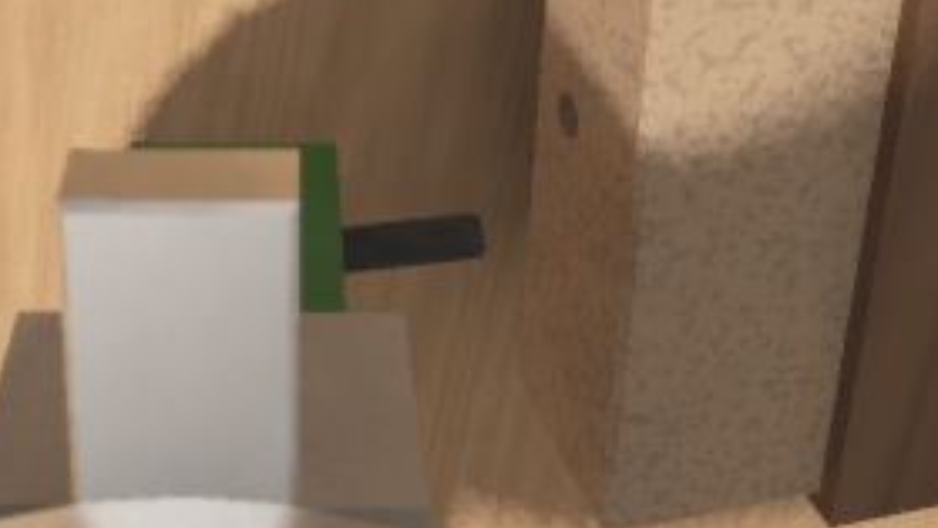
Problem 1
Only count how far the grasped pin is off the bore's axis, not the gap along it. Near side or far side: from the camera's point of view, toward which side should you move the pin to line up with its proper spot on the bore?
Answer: Near side
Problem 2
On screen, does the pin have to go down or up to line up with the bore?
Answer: Up
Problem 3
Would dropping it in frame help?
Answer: No
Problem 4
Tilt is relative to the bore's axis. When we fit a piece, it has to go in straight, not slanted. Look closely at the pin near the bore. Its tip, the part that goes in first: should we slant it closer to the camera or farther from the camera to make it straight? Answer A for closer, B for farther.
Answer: B
